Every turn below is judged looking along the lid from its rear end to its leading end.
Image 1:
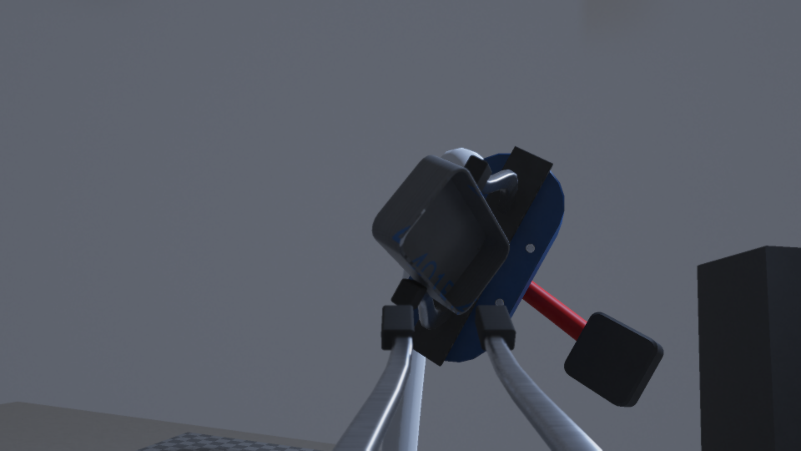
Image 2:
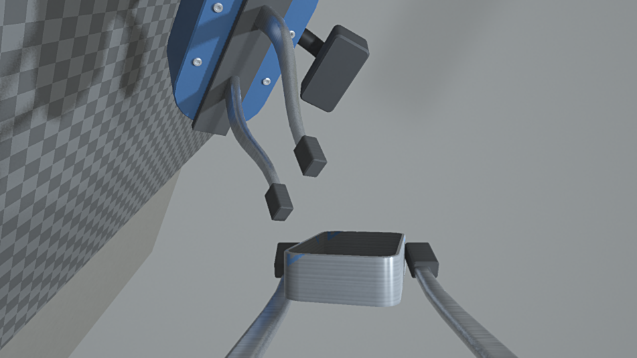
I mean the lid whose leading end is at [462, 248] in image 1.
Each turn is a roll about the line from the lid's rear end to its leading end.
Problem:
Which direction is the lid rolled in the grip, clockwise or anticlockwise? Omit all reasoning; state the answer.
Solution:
anticlockwise
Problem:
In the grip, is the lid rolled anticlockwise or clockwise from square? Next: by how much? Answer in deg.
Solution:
anticlockwise, 14°
